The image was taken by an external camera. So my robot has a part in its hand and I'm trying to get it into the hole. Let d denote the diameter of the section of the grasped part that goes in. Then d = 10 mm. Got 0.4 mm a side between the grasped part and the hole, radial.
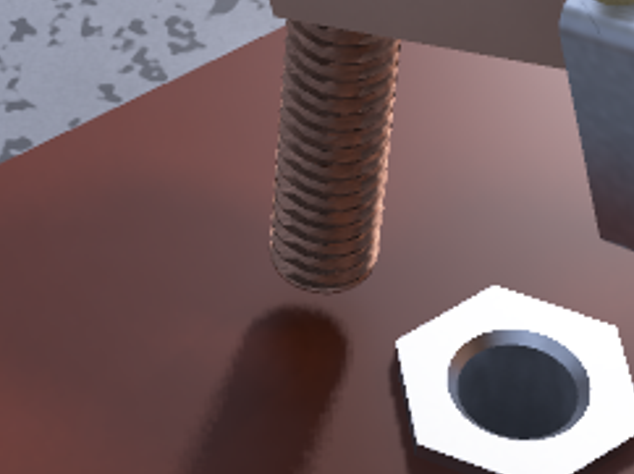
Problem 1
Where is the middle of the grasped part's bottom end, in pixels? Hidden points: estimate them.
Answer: [322, 256]
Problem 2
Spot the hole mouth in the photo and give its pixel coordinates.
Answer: [518, 383]
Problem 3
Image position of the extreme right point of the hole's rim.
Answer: [579, 392]
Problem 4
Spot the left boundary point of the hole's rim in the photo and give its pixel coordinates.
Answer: [458, 375]
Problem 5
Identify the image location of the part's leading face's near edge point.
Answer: [316, 295]
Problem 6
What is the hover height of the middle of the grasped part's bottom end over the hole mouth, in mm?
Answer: 3 mm
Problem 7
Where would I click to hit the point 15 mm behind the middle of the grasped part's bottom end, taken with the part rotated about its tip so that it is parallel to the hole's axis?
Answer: [333, 141]
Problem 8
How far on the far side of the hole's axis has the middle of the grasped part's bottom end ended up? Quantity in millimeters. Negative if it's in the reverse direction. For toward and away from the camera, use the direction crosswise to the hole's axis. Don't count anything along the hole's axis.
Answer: 9
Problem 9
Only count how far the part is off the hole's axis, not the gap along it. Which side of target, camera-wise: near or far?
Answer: Far.
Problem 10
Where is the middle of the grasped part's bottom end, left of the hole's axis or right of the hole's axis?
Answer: Left
